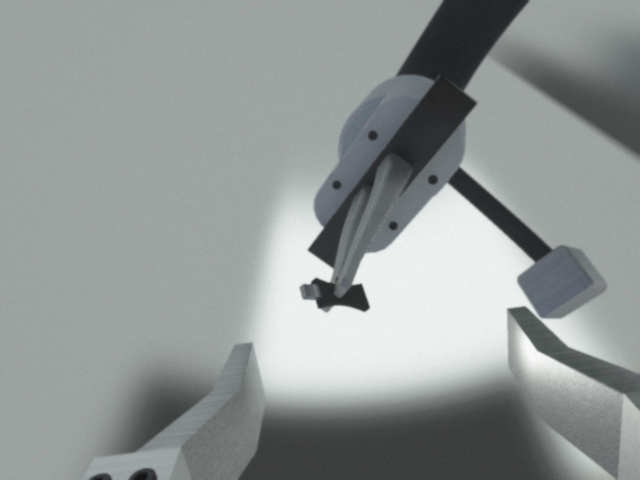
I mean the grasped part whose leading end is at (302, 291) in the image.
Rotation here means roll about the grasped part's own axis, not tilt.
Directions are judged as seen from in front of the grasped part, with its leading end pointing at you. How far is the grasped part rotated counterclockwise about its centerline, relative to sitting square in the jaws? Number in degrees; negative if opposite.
-10

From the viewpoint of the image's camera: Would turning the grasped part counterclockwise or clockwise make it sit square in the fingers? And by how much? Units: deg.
Counterclockwise, 10°
